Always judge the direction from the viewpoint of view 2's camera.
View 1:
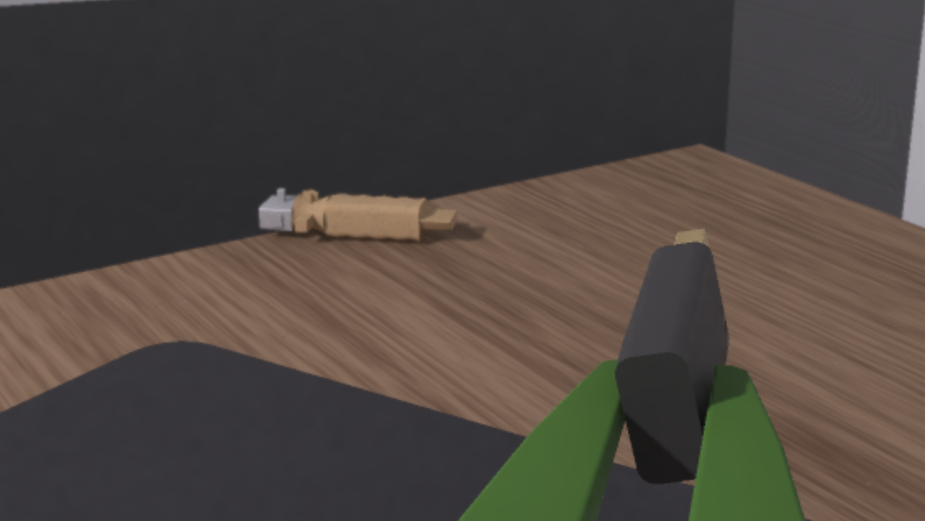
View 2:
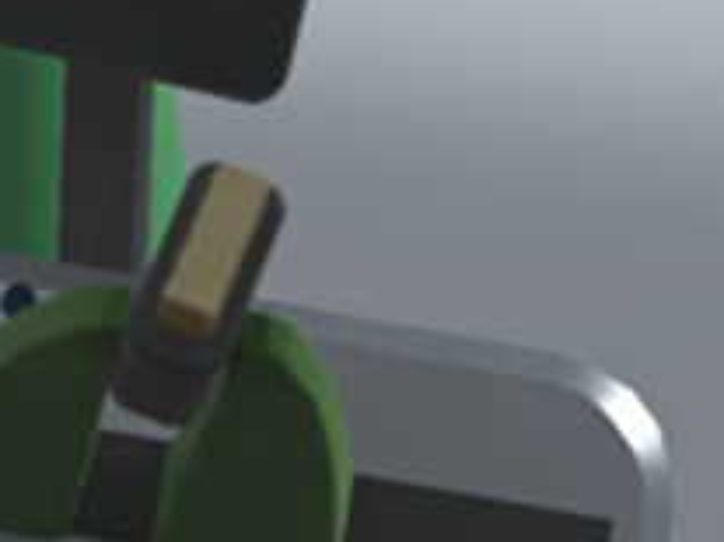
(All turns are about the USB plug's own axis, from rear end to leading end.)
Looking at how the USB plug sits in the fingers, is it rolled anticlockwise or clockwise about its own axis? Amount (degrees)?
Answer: clockwise, 12°
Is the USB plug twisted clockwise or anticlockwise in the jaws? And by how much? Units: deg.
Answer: clockwise, 12°
